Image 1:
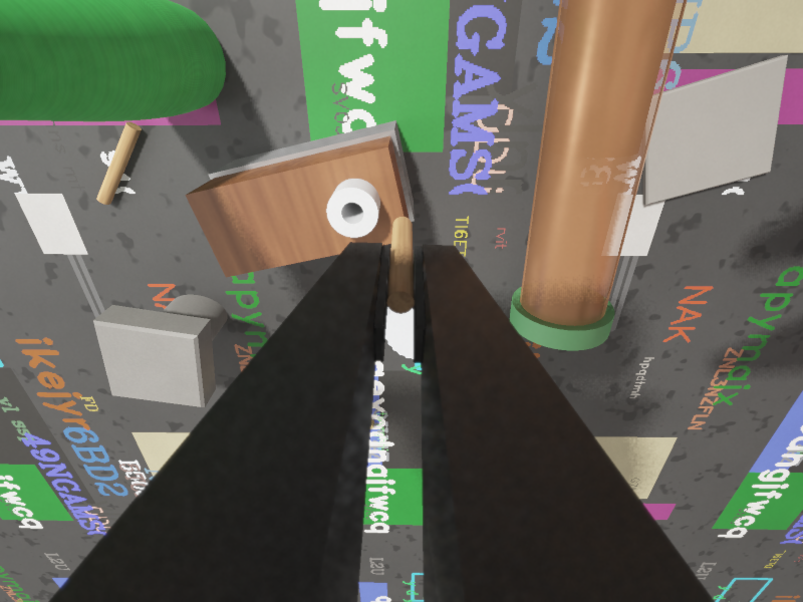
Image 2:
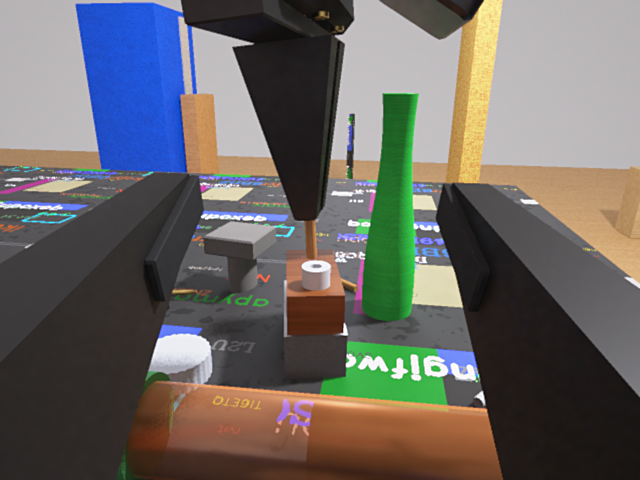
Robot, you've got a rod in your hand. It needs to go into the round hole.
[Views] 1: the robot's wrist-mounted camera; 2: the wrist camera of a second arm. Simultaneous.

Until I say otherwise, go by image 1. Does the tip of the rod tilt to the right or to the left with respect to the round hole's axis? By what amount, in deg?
1° left
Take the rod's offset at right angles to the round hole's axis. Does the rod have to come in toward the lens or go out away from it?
out
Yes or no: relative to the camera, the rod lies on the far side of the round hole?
No
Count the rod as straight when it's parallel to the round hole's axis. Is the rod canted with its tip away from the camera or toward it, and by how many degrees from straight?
Tip toward the camera, 3°
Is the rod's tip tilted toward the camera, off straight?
Yes.
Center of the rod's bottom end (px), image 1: (402, 225)
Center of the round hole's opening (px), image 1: (352, 213)
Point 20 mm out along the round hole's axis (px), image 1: (340, 245)
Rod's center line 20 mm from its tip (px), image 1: (401, 269)
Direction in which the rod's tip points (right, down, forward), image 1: [0.01, -0.55, 0.84]
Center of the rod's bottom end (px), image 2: (311, 257)
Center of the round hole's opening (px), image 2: (316, 266)
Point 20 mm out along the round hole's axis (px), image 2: (316, 221)
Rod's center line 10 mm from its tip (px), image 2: (310, 233)
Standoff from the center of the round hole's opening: 9 mm
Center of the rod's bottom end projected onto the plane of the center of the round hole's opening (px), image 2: (311, 277)
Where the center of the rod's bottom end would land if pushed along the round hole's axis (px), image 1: (402, 212)
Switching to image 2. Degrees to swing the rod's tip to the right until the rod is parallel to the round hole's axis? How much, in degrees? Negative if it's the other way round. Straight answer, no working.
-3
